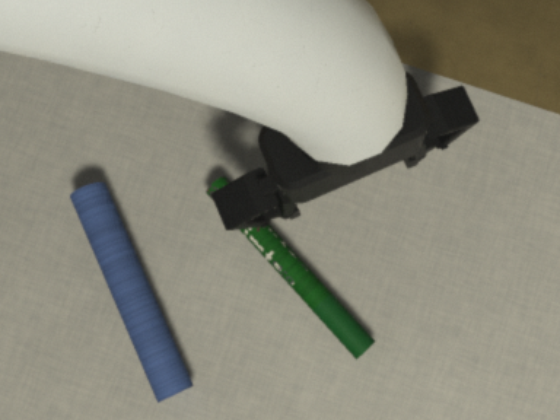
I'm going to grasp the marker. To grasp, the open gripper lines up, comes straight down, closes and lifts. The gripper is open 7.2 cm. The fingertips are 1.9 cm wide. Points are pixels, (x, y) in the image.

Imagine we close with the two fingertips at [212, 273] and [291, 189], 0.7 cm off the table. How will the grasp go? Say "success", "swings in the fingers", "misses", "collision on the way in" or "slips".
success
